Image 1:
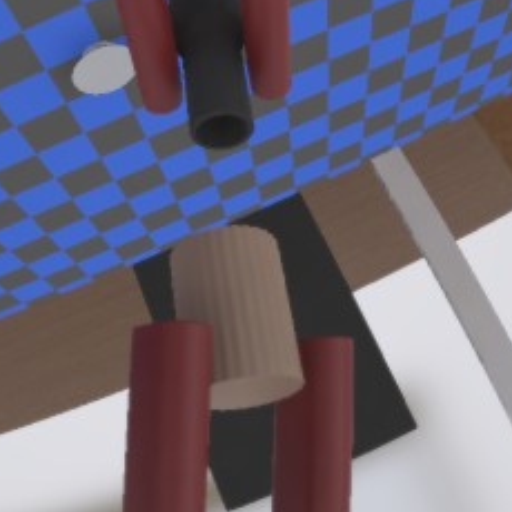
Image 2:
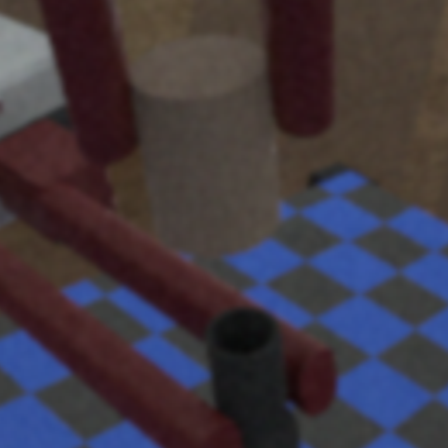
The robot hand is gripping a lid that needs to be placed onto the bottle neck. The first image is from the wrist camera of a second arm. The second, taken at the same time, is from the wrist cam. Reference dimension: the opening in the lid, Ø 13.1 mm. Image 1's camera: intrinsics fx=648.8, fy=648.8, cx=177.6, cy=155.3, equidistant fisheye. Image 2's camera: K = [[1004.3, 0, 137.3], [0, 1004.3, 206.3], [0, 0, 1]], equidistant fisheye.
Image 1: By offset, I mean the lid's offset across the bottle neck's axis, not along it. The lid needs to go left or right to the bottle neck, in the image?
Right
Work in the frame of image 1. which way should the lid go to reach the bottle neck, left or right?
right
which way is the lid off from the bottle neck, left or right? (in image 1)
left
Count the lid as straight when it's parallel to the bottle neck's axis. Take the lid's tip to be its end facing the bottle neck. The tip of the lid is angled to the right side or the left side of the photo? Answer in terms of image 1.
It is angled to the left side.
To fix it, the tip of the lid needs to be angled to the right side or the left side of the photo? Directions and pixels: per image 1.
It needs to be angled to the right side.
